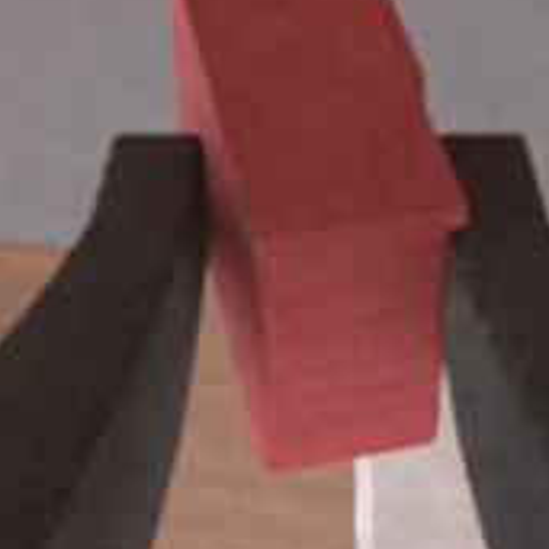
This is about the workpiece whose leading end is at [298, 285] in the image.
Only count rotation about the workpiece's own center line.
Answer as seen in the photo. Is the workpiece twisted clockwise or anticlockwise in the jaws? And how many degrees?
anticlockwise, 13°
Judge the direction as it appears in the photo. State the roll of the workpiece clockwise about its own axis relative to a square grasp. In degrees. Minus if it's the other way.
-13
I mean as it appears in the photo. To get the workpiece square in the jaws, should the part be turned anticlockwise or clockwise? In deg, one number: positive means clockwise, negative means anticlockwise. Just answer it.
+13
